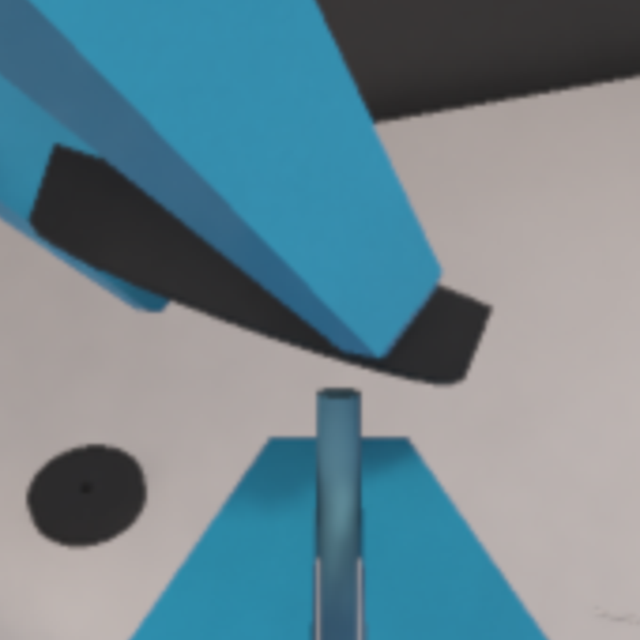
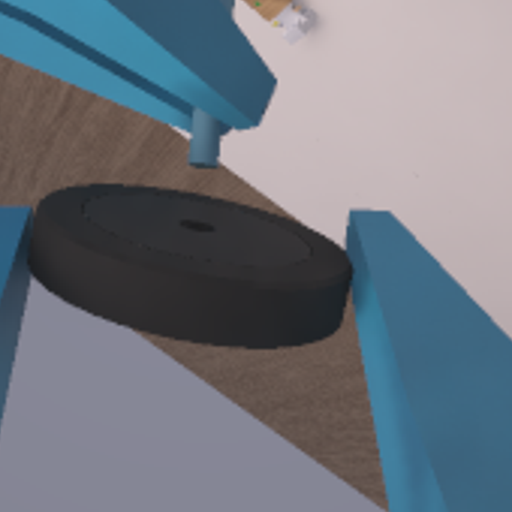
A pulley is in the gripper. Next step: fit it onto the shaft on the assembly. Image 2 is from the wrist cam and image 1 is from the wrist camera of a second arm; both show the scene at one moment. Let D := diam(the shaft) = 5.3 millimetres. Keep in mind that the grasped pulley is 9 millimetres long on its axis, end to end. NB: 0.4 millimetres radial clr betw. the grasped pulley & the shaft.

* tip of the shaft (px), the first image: (338, 392)
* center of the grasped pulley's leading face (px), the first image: (250, 302)
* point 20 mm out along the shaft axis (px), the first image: (338, 225)
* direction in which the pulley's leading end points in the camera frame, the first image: [-0.35, 0.93, 0.10]
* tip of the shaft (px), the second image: (202, 166)
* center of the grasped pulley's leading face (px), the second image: (197, 226)
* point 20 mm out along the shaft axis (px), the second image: (190, 281)
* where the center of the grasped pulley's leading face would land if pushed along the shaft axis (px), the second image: (205, 153)
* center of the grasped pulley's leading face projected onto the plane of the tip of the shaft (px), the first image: (251, 405)
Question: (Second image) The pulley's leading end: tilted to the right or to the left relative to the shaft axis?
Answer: right
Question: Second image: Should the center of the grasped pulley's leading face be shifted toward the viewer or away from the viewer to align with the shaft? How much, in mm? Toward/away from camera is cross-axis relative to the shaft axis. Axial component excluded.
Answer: 11.3 mm away
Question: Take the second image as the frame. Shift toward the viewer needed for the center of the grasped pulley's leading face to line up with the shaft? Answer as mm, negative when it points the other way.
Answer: -11.3
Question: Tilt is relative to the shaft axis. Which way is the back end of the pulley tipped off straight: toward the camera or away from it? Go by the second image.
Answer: The back end is tipped away from the camera.
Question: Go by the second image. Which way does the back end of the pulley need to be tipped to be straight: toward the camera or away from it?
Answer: The back end needs to be tipped toward the camera.
